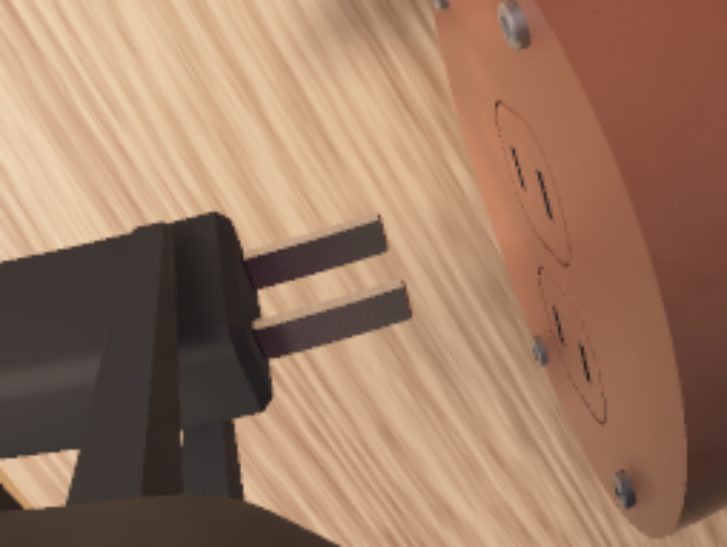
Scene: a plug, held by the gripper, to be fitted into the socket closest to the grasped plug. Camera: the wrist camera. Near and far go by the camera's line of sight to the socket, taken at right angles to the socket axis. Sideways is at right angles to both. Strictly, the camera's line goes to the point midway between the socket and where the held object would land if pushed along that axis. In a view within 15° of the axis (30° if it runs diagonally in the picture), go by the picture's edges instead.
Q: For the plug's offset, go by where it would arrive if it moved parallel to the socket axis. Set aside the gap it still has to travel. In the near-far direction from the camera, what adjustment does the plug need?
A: Move it farther from the camera.
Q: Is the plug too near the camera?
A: Yes
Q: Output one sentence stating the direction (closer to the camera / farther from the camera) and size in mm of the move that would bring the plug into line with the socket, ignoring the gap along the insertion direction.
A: Move it 8 mm farther from the camera.
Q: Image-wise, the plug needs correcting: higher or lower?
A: Higher
